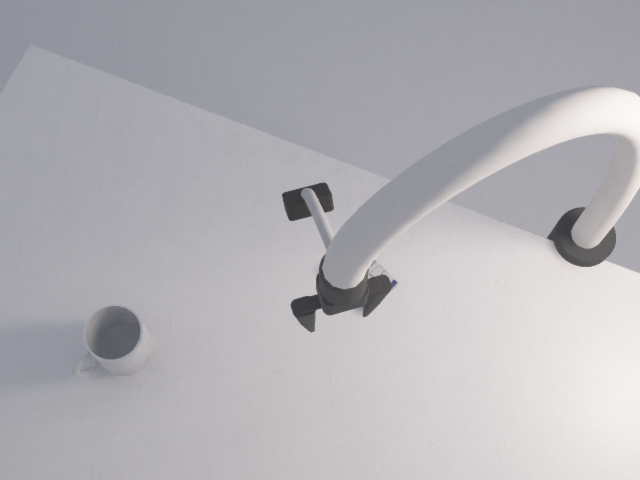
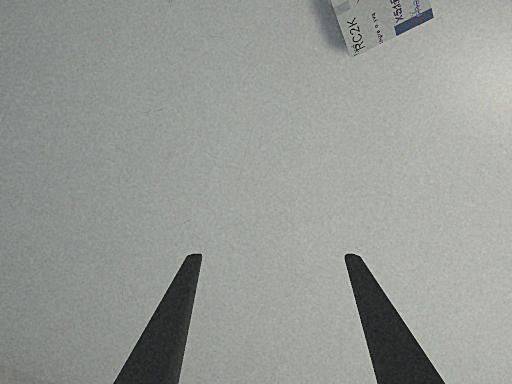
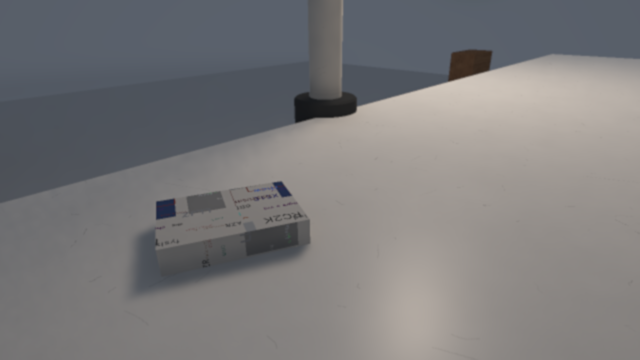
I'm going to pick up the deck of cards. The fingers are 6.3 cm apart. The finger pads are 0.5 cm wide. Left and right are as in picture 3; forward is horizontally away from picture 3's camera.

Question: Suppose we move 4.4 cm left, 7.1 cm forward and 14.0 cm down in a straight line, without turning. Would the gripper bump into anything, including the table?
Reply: No
